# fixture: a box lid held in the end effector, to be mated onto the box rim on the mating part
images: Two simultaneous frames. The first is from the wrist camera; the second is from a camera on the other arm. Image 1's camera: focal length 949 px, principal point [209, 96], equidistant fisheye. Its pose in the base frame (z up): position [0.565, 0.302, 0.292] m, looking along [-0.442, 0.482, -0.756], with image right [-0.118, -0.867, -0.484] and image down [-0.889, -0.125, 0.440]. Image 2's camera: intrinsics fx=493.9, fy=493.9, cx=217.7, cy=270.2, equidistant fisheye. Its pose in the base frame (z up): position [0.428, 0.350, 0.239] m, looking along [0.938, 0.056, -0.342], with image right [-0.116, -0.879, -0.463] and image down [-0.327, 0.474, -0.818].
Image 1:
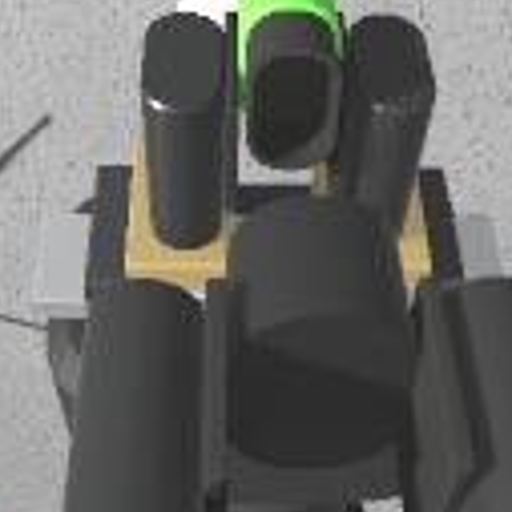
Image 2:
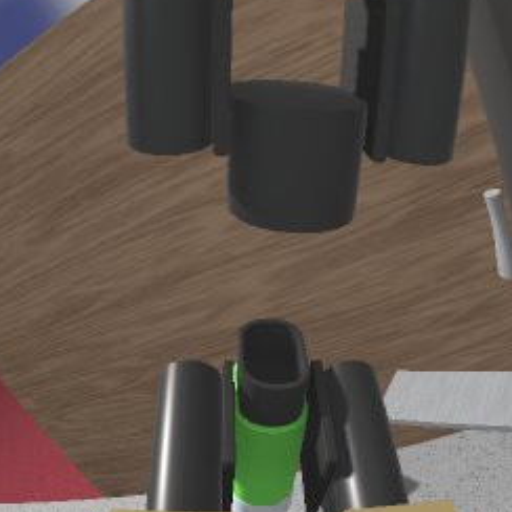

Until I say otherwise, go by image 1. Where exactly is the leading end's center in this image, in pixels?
[308, 281]

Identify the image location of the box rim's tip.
[293, 112]

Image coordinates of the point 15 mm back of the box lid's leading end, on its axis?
[318, 392]

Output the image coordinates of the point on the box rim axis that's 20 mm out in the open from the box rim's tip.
[303, 216]

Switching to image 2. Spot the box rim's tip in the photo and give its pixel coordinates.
[273, 350]

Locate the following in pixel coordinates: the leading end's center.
[287, 197]

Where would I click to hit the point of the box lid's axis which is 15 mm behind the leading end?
[293, 99]

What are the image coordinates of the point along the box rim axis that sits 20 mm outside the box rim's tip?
[281, 253]

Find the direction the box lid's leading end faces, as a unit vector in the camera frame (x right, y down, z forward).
[-0.02, 0.87, 0.49]

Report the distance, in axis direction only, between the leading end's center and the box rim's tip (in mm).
29.8 mm

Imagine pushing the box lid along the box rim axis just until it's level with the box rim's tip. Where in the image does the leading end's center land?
[273, 352]

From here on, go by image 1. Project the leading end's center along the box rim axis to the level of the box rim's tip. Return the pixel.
[293, 115]

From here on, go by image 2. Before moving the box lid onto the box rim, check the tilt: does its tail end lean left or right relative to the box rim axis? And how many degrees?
0 degrees

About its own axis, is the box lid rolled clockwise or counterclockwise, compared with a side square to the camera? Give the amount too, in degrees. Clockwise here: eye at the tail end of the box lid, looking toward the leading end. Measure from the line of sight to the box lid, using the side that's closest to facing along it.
counterclockwise, 8 degrees

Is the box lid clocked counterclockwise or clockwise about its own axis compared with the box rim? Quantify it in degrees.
0 degrees

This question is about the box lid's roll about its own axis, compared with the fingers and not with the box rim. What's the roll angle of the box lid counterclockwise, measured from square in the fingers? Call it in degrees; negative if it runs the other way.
0

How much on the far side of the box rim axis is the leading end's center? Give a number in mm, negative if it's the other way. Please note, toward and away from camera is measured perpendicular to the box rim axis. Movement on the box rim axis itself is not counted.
-0.5

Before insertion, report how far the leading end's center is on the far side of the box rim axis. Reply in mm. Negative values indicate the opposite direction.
-0.5

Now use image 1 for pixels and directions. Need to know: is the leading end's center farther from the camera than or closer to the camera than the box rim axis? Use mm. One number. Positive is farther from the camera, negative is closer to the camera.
0.5
